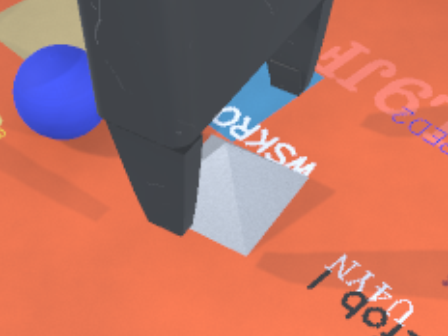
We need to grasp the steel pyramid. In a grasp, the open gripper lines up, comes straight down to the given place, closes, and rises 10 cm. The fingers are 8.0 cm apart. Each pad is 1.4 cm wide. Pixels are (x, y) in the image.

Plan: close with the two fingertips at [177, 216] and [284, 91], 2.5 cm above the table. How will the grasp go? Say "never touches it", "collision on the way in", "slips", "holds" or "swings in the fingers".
slips
